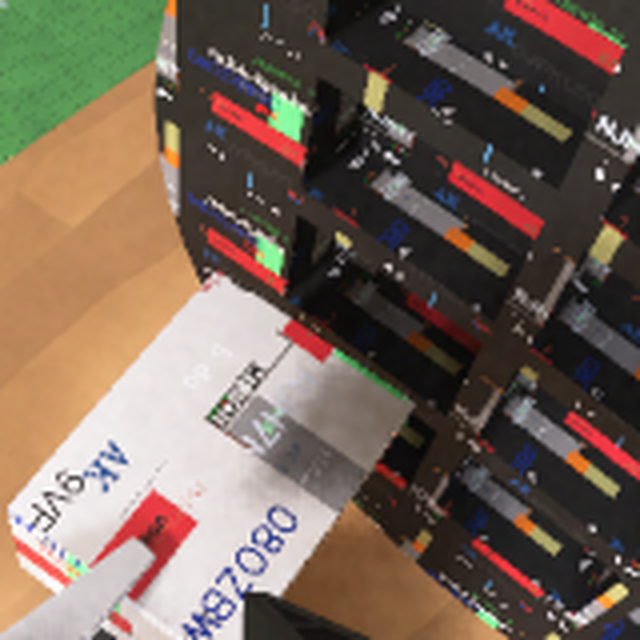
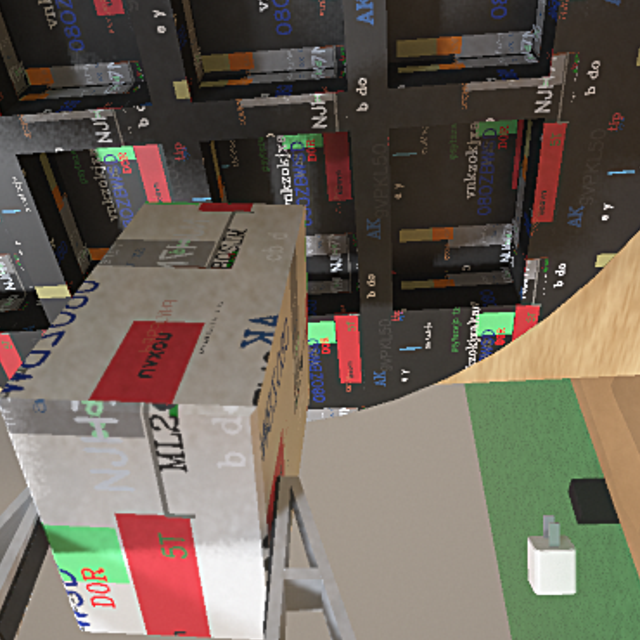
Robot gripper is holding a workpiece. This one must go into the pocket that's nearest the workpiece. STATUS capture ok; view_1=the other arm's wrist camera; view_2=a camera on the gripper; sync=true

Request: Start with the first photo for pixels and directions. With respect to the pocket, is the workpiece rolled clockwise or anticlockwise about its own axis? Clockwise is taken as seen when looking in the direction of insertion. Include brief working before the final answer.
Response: Across its leading end, its midline runs from (213, 310) to (392, 432)
Matched to the pocket, that would run from (213, 314) to (394, 429)
So it's rolled about 4° clockwise
Answer: Clockwise

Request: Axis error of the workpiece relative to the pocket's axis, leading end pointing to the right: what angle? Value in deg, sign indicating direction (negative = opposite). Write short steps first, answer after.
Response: Leading end at (302, 370)
50 mm back along its center line: (162, 546)
If it were straight, that would be at (146, 537)
The difference has a component of 18.8 px to the right
At about 5.08 px/mm, that's 18.8 / 5.08 = 3.7 mm
Its tail end leans asin(3.7 / 50) = 4° that way, so its leading end points to the left
Answer: -4

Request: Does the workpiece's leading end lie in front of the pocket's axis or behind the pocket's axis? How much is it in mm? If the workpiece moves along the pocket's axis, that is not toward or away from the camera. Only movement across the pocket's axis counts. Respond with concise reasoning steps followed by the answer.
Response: The first photo: leading end at (302, 370), pocket at (375, 318)
The second photo: leading end at (235, 305), pocket at (287, 235)
Let g be the gap along the axis, d the offset away from the first photo's camera, and s the offset to the right in the first photo
s ≈ -4.2 mm
In the first photo it looks 18.8 mm out along the axis: 0.86 g + 0.52 d + 0.01 s = 18.8
In the second photo it looks -9.4 mm across the axis (right is positive): 1.0 d = -9.4
Solving: g = 27.6 mm, d = -9.4 mm
Answer: In front, 9.4 mm

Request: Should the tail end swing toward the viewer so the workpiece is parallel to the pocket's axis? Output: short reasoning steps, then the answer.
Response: If it were straight, the workpiece would be seen about 64° from end-on
It's seen about 61° from end-on
Its tail end leans 64 - 61 = 3° toward the viewer, so its leading end points away from the viewer
Answer: No

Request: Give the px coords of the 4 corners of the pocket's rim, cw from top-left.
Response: (297, 213), (483, 344), (446, 416), (284, 297)

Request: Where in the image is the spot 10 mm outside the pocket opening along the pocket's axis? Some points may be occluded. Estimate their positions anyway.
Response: (350, 345)

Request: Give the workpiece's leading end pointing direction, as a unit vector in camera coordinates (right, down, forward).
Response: [0.60, -0.73, 0.32]

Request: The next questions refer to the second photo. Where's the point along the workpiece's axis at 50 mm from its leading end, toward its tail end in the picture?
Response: (182, 457)

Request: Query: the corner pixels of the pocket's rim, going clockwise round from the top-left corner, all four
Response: (199, 141), (350, 131), (361, 313), (235, 320)

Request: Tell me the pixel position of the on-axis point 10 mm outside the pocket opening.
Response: (284, 255)

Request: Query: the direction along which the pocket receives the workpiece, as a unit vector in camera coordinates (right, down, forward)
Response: [0.01, -0.64, 0.77]

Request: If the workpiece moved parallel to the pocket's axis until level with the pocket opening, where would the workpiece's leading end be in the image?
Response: (249, 243)

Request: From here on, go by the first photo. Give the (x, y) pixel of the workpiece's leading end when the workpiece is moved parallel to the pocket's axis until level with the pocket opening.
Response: (376, 290)

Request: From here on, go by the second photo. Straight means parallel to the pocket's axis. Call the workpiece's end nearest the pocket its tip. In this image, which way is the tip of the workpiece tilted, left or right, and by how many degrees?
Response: Right, 3 degrees

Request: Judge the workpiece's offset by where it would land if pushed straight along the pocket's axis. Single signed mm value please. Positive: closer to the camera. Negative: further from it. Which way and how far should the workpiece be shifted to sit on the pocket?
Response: 4.6

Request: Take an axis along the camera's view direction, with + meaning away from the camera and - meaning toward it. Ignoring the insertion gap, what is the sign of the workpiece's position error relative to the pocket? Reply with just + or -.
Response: +
